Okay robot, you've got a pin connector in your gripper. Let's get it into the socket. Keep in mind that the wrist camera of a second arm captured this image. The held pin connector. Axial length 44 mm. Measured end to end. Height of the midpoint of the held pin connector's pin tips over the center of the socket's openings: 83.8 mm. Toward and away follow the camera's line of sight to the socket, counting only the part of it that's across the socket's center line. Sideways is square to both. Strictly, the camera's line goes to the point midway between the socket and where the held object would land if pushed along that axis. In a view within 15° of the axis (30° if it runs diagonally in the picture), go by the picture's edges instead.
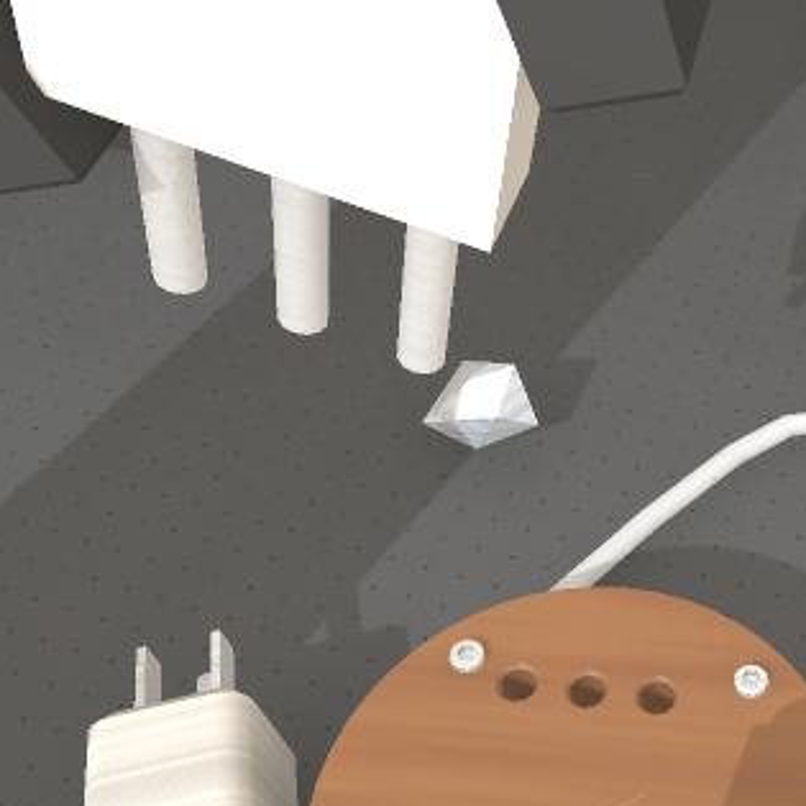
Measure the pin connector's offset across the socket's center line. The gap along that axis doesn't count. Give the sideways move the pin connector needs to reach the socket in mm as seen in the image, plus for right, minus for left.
+19.7 mm
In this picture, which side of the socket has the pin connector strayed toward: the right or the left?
It has strayed toward the left.
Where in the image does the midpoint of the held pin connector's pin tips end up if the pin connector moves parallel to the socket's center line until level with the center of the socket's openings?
(471, 717)
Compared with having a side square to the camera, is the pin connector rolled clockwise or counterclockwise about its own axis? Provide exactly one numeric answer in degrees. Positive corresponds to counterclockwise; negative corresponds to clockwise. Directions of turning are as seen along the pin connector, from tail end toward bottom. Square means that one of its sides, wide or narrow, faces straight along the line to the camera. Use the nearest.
-21.4
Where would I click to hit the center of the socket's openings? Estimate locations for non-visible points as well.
(587, 688)
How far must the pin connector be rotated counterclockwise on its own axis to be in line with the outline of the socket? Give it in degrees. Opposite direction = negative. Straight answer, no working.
2.4
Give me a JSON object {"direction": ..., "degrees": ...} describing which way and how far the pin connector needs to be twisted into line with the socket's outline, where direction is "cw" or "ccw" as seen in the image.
{"direction": "ccw", "degrees": 2.4}
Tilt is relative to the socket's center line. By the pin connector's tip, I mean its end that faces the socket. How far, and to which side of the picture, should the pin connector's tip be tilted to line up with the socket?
16.7° to the right
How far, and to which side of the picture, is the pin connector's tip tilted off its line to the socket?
16.7° to the left
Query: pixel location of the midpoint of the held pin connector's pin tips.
(303, 317)
